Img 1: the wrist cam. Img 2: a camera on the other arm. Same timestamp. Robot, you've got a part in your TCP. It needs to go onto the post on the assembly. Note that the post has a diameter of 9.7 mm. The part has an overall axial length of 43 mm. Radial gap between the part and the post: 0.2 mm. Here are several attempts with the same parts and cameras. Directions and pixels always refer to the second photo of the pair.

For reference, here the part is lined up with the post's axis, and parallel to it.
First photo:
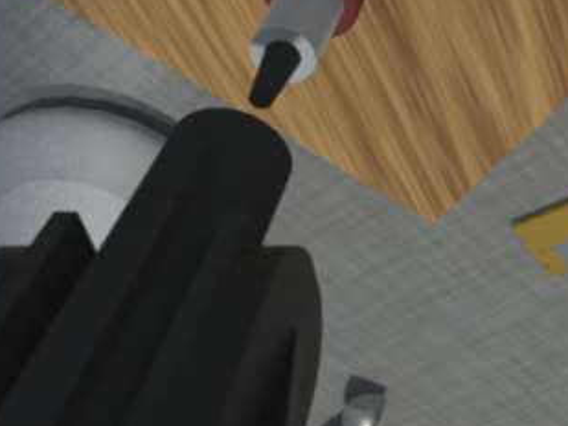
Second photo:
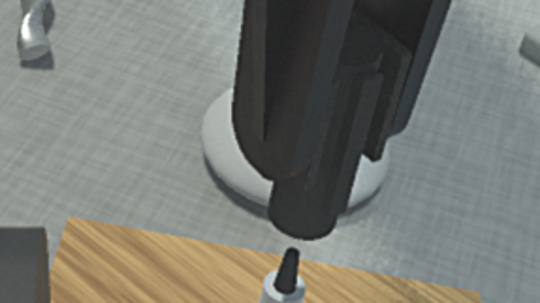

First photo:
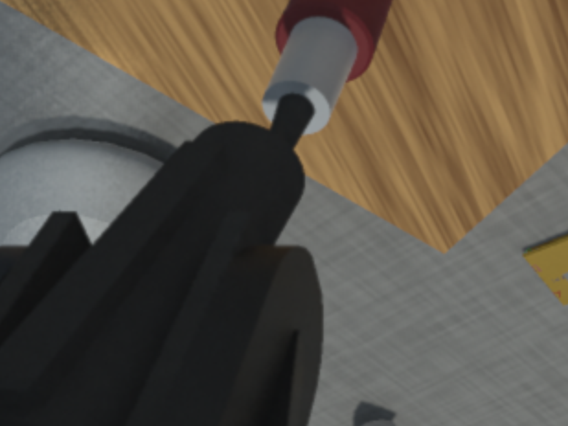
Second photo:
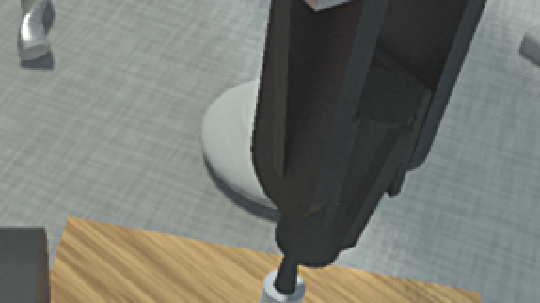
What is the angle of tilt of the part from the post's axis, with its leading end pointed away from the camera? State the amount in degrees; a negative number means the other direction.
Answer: 4

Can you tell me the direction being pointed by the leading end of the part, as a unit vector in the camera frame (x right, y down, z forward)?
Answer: [-0.16, 0.70, 0.70]
